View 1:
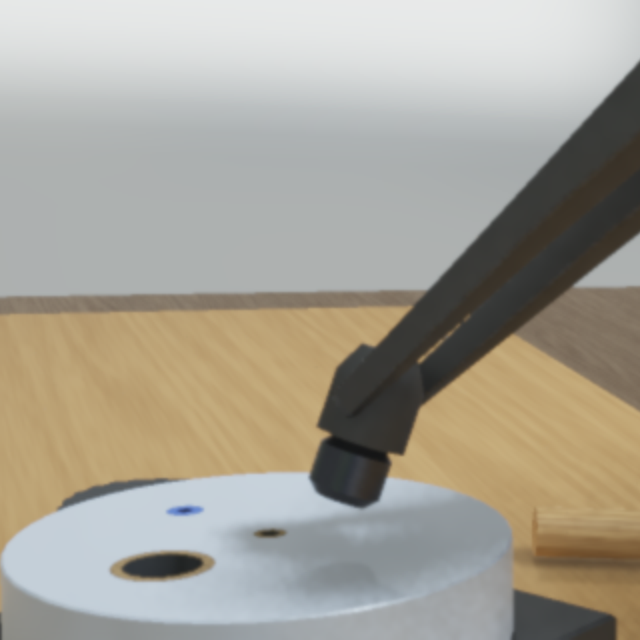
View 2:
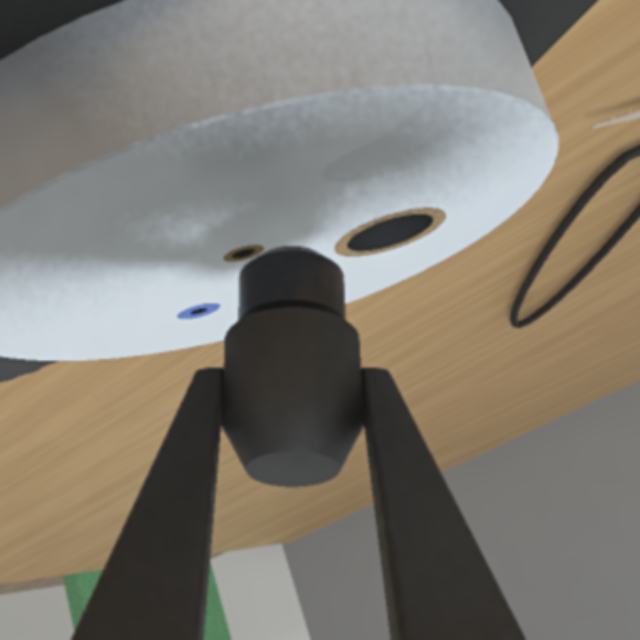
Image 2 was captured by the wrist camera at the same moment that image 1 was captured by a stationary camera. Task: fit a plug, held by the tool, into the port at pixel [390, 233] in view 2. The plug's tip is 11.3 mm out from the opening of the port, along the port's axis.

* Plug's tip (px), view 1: x=340, y=499
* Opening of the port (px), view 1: x=162, y=565
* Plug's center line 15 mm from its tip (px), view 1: x=361, y=436
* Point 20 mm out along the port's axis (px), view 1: x=160, y=475
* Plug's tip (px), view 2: x=291, y=265
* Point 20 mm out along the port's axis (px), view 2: x=421, y=328
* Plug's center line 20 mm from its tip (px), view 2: x=292, y=376
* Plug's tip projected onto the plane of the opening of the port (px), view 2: x=273, y=203
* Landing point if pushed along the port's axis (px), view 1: x=340, y=548
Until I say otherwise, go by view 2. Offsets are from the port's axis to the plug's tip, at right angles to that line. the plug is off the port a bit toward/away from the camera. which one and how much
toward, 35.1 mm
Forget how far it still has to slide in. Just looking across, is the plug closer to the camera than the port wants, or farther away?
closer
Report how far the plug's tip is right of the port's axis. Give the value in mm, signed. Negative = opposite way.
-18.5
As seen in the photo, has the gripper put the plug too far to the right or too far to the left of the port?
It has put it too far to the left.
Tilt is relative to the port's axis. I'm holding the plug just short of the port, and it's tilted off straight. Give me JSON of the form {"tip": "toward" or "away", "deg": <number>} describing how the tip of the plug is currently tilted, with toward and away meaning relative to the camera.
{"tip": "away", "deg": 17}
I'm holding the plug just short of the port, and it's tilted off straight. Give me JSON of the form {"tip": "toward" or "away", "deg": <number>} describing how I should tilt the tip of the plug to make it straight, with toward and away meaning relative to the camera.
{"tip": "toward", "deg": 17}
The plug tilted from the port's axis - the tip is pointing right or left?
Right
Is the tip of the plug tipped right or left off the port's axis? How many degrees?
12 degrees right
